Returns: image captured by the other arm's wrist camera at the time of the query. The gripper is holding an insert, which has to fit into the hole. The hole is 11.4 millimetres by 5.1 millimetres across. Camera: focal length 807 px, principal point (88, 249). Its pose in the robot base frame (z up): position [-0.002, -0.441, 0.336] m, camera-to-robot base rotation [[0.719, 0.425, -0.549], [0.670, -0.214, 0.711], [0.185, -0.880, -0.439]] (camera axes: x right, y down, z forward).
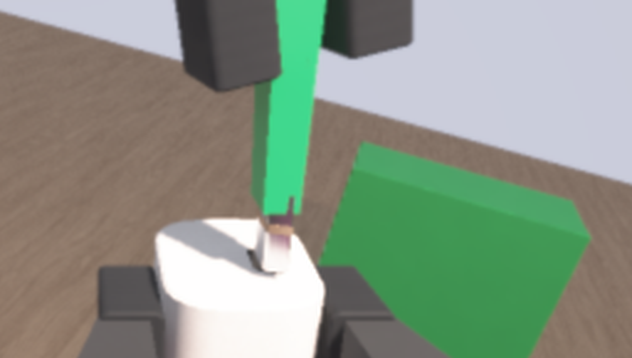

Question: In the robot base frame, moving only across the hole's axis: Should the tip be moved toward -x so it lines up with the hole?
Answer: Yes
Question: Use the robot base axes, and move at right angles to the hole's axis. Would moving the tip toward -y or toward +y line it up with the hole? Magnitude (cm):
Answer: +y, 0.33 cm
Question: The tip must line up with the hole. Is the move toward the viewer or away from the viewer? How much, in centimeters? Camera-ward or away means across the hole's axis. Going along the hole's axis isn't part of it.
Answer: Away, 0.43 cm
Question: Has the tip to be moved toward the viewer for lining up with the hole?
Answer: No
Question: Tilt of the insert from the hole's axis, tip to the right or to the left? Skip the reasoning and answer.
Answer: Right
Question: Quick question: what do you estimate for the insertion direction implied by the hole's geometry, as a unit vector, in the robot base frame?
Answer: [0.14, 0.12, -0.98]
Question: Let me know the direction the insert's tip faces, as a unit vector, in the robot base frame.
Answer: [0.19, 0.10, -0.98]
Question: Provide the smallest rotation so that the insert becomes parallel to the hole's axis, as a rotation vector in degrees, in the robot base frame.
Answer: [1, 3, 1]
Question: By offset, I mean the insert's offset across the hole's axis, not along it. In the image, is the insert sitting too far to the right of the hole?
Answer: Yes
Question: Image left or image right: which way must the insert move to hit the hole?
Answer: Image left
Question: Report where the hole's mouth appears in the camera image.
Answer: (264, 259)
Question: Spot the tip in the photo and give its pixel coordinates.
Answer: (269, 262)
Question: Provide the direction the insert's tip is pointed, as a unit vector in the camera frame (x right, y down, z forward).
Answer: [0.02, 0.92, 0.39]
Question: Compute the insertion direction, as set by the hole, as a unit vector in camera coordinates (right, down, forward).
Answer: [0.00, 0.90, 0.44]
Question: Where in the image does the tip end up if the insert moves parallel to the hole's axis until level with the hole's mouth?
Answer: (268, 271)
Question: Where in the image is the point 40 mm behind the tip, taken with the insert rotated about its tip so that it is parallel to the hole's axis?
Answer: (296, 16)
